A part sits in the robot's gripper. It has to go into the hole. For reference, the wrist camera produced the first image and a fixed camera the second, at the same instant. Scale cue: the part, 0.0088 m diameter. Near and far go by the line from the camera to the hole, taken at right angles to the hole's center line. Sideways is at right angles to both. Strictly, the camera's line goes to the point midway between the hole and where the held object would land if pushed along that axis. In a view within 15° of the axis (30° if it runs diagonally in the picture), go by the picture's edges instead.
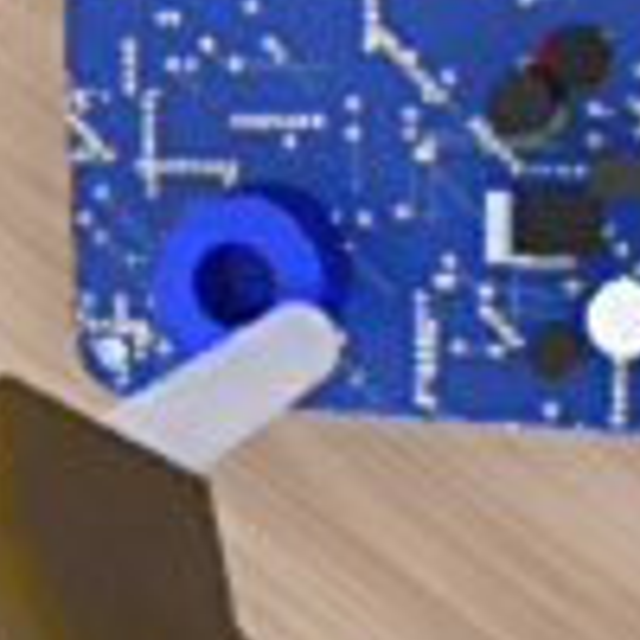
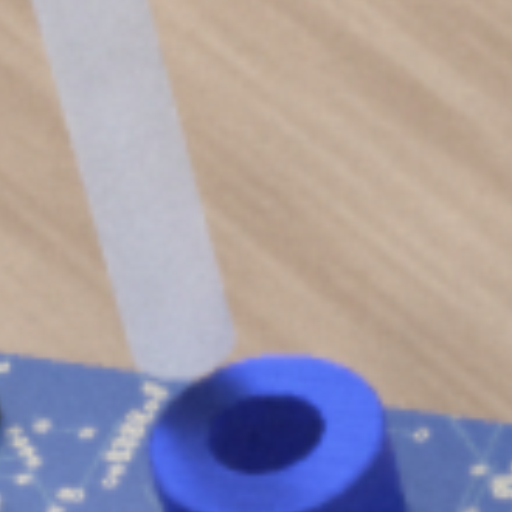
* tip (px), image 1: [299, 344]
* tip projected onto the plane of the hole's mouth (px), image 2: [192, 378]
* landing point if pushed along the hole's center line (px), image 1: [310, 336]
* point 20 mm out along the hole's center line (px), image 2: [221, 258]
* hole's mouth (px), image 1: [234, 285]
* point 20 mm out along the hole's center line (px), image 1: [164, 322]
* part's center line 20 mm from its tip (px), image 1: [235, 388]
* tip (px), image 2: [183, 344]
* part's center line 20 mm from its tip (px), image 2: [135, 168]
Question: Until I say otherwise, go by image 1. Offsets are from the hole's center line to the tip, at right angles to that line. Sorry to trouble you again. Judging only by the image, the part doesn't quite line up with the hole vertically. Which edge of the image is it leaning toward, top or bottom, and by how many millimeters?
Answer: Bottom, 9.1 mm
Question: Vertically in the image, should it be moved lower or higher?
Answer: Higher
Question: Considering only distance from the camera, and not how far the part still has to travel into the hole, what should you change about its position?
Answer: Move it farther from the camera
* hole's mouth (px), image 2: [266, 433]
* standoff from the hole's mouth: 4.0 mm
